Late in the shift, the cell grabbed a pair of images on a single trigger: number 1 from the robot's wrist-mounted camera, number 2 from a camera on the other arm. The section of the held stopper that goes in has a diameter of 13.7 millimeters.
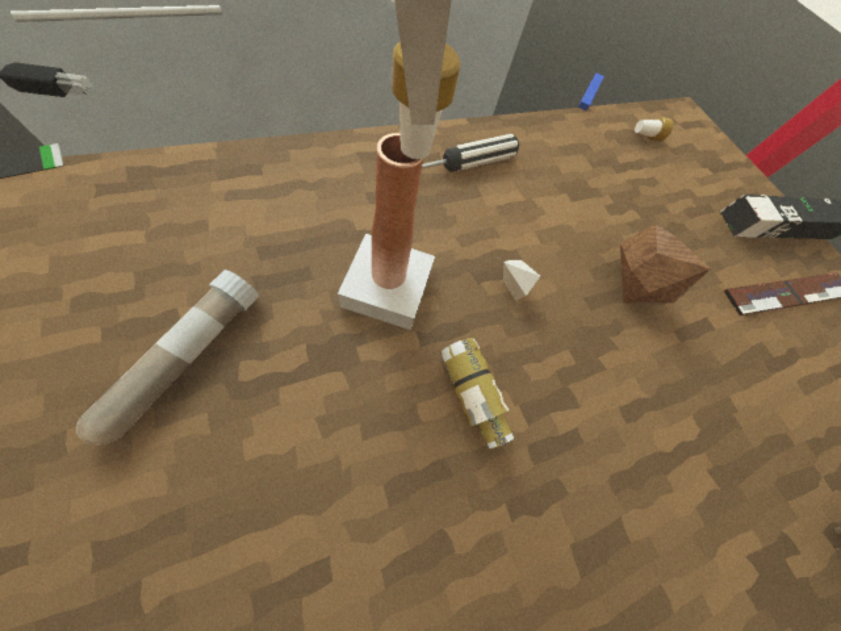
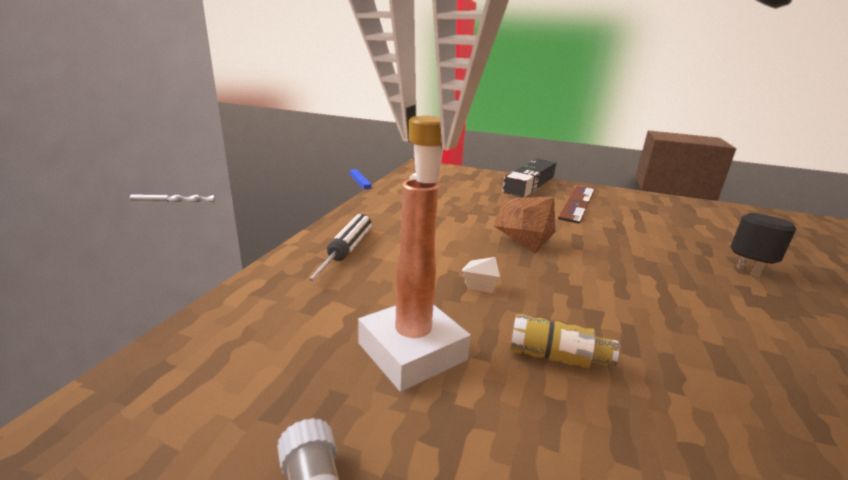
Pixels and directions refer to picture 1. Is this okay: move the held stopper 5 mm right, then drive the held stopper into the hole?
Not yet. That move goes the wrong way. Shift the held stopper 5 mm left. Then guide it straight in.

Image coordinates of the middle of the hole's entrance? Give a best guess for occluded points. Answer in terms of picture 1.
(400, 149)

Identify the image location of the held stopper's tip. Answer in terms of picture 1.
(415, 148)

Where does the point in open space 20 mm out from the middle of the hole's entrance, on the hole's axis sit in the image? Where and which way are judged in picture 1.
(406, 90)

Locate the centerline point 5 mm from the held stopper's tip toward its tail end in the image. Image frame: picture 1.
(417, 135)

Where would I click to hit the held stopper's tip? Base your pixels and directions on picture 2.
(427, 179)

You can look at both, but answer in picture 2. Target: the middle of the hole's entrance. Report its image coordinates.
(420, 183)

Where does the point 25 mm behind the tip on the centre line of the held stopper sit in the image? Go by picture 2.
(429, 128)

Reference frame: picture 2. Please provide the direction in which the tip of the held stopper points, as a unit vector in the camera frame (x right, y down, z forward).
[-0.04, 0.90, 0.42]

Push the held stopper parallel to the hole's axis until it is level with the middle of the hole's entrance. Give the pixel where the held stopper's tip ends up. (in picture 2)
(427, 181)

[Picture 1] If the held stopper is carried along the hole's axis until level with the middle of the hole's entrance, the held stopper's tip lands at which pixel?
(415, 150)

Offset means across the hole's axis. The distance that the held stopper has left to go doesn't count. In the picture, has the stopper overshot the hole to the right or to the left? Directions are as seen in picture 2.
It has overshot to the right.

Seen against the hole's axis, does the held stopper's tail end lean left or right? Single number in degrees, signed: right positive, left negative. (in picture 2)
-1
